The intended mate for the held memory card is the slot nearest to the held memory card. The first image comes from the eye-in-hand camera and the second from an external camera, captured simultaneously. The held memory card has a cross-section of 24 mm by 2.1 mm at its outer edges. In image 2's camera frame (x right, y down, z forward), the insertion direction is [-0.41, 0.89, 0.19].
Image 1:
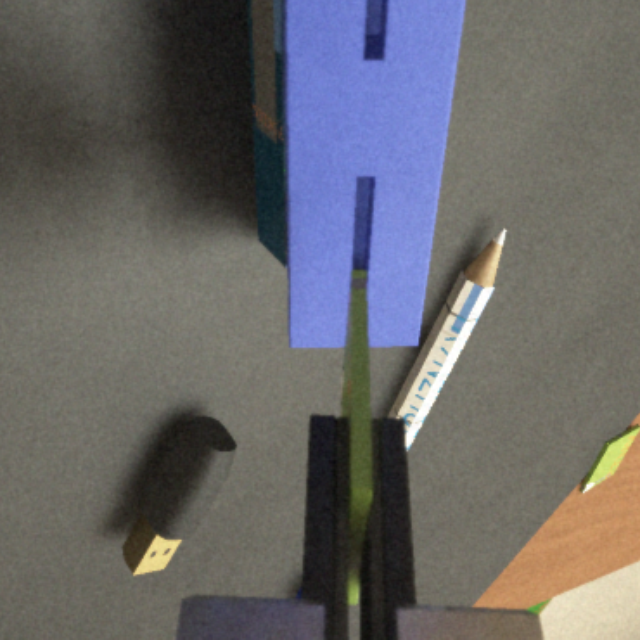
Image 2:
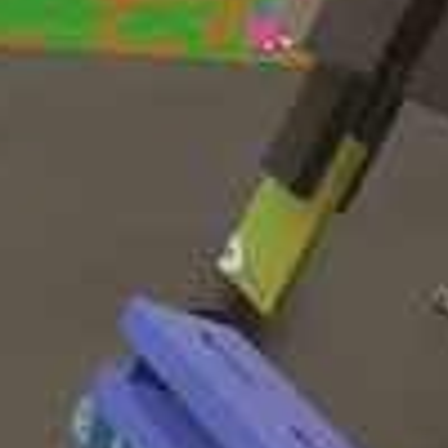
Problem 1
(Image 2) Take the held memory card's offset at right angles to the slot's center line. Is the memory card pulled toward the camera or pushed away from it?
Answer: pushed
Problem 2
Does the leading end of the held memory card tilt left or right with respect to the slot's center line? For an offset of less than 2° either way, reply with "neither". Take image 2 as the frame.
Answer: Left
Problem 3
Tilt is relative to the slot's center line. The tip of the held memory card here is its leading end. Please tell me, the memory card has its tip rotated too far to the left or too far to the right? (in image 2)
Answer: Too far to the left.
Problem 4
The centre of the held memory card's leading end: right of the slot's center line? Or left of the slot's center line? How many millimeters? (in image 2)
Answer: 1.9 mm left
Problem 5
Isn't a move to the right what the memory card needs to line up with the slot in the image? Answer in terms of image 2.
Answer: Yes
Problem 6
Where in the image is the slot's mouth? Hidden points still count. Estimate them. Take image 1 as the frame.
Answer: [361, 245]
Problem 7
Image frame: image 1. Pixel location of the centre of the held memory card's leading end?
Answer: [353, 333]
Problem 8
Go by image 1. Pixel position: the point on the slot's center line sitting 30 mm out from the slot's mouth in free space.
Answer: [380, 423]
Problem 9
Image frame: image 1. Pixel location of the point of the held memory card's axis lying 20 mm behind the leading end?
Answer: [353, 457]
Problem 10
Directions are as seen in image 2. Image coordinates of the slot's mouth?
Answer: [229, 360]
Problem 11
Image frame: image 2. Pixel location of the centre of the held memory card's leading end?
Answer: [247, 292]
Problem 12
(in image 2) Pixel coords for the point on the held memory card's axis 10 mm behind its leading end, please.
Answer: [275, 239]
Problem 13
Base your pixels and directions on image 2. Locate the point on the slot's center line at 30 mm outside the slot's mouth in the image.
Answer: [304, 194]
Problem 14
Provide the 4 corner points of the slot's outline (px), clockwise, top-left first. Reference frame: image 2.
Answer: [197, 331], [210, 335], [262, 390], [249, 386]
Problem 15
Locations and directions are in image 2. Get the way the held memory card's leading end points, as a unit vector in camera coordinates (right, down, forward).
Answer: [-0.47, 0.87, 0.18]
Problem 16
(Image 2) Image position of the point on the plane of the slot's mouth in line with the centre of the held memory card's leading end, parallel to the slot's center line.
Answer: [222, 347]
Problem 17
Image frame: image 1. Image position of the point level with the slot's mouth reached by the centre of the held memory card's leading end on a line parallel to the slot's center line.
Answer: [348, 281]
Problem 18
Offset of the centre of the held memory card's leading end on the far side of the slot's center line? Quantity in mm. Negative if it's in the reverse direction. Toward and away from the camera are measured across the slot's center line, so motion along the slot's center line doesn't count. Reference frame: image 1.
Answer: 7.0
